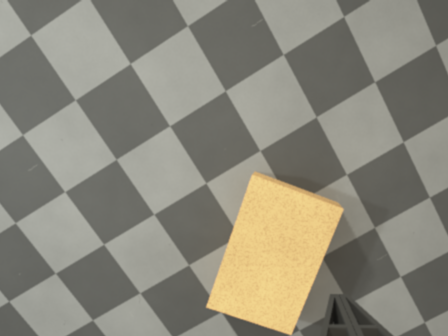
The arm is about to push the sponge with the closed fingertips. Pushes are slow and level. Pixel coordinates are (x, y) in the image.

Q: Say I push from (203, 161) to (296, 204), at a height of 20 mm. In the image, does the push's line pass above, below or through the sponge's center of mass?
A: Above it

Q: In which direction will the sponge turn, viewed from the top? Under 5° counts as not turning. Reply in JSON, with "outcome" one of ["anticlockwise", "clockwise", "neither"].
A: {"outcome": "clockwise"}
